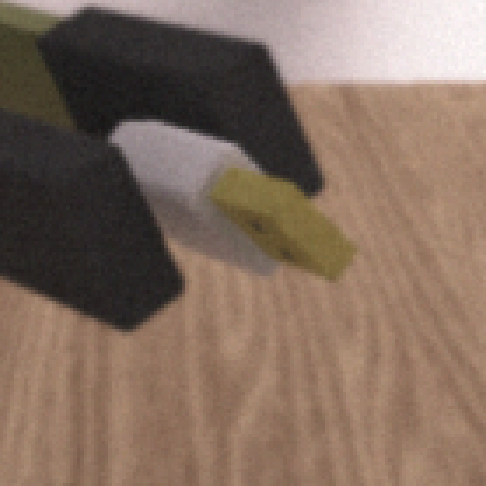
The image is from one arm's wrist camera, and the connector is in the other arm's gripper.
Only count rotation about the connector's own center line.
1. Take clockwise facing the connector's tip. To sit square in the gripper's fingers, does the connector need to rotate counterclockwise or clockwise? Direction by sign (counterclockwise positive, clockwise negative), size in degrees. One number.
-20
